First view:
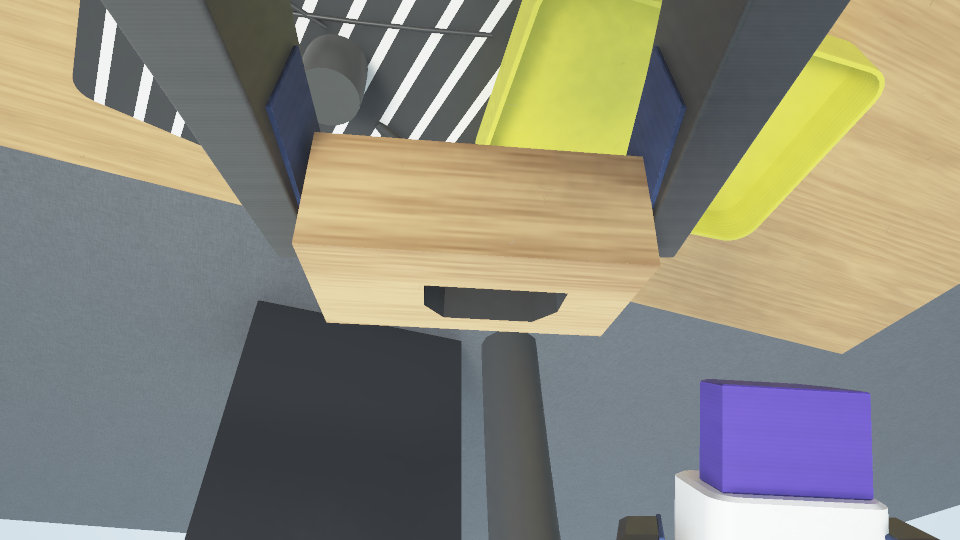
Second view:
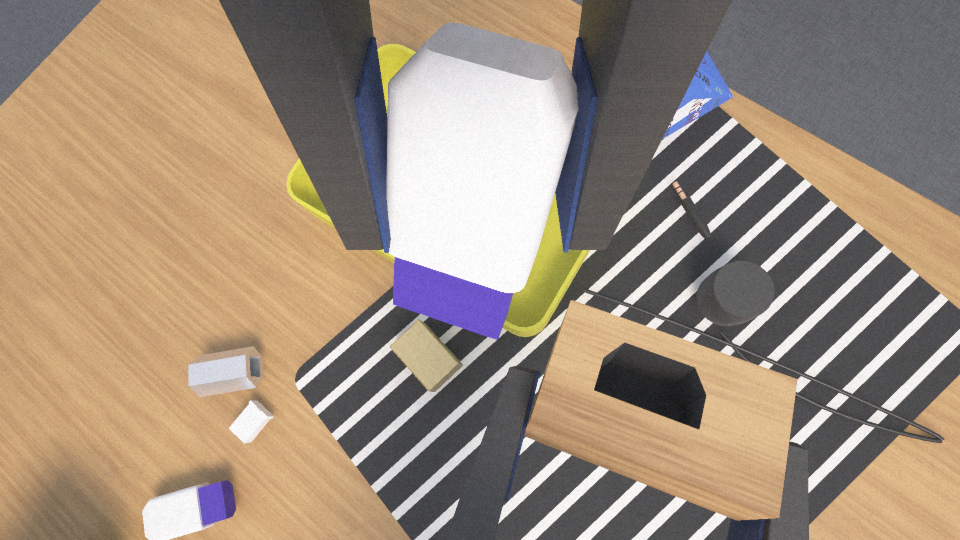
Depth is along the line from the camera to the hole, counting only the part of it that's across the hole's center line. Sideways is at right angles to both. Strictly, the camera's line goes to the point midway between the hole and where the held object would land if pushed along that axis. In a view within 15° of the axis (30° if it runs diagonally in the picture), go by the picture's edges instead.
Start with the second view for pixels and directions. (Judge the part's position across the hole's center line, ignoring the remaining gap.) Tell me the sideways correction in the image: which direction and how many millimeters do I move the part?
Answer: Right, 44.9 mm

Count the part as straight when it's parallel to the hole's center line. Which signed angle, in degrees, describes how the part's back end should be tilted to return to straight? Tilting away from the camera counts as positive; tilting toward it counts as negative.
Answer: -20°

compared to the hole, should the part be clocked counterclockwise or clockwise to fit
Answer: clockwise

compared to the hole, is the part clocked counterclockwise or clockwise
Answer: counterclockwise
